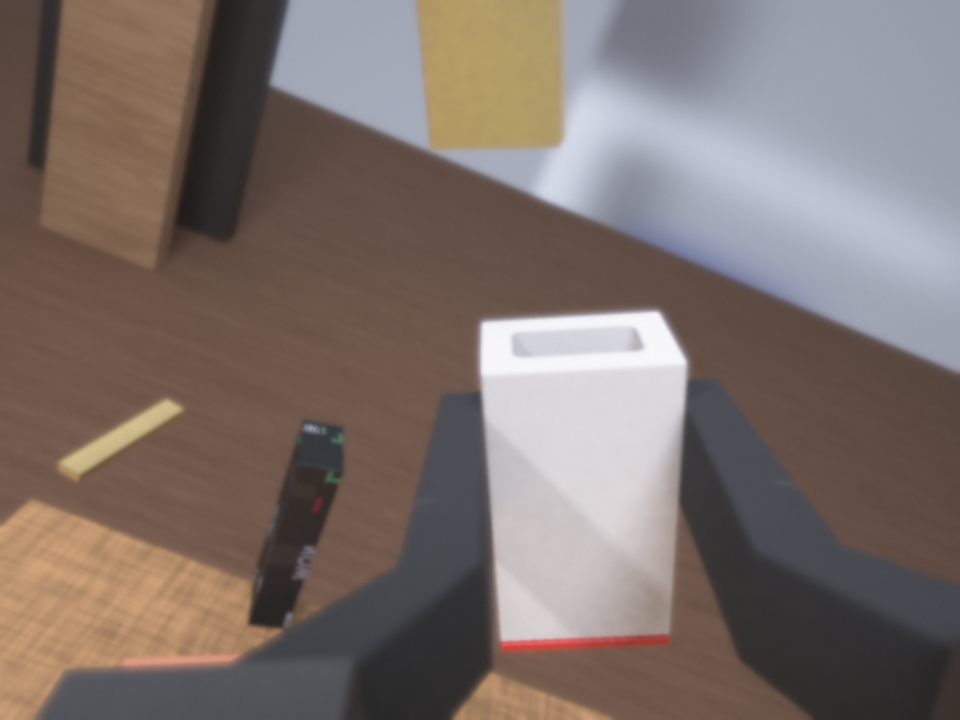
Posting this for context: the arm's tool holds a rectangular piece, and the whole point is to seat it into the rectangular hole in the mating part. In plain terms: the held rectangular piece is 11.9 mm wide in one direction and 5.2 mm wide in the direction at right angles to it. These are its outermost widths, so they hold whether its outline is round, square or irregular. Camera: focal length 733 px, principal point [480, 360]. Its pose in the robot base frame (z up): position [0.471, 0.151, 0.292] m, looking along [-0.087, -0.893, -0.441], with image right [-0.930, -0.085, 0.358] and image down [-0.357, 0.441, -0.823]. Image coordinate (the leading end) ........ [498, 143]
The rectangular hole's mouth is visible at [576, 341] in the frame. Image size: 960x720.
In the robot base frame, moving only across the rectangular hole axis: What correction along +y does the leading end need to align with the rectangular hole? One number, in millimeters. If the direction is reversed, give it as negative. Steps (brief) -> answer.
Move right ≈ 6.9 mm, along [-0.91, -0.02, 0.42]
Move to the far side ≈ -0.1 mm, along [0.02, -1.00, -0.01]
y: 6.9 × -0.02 + -0.1 × -1.0 = 0.0 mm
Answer: 0.0

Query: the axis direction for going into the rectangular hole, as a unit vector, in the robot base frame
[-0.42, 0.00, -0.91]

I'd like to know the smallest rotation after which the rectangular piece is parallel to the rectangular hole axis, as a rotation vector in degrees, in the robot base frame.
[1, 0, -1]

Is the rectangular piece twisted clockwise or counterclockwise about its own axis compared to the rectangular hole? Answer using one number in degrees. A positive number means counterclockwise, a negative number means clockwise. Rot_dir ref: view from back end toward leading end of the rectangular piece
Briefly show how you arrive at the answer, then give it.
Across its leading end, its midline runs from [436, 144] to [562, 141]
Matched to the rectangular hole, that would run from [434, 147] to [562, 138]
So it's rolled about 12° clockwise
Answer: -12

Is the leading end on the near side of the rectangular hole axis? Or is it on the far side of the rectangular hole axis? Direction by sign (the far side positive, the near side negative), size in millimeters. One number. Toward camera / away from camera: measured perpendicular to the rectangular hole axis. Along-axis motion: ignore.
0.1

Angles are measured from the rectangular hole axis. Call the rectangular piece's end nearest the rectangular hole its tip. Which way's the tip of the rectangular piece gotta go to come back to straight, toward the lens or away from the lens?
Toward

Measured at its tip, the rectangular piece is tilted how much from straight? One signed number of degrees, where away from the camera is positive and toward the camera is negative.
+2°

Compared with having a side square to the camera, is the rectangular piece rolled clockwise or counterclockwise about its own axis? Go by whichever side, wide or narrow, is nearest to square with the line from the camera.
clockwise

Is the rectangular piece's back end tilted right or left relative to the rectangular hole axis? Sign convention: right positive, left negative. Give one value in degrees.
0

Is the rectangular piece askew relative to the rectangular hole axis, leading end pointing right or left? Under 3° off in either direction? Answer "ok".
ok

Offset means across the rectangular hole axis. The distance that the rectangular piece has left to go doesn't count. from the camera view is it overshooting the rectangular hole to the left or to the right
to the left

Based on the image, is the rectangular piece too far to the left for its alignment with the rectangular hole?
Yes

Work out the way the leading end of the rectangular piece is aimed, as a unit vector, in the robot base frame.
[-0.42, -0.03, -0.91]
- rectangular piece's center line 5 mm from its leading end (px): [495, 85]
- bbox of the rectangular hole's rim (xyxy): [510, 324, 648, 359]
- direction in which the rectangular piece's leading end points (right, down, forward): [0.07, 0.88, 0.46]

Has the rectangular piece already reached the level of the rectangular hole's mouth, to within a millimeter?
no
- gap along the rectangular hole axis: 20.3 mm
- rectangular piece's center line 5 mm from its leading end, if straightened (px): [495, 85]
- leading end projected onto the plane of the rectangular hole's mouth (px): [509, 343]
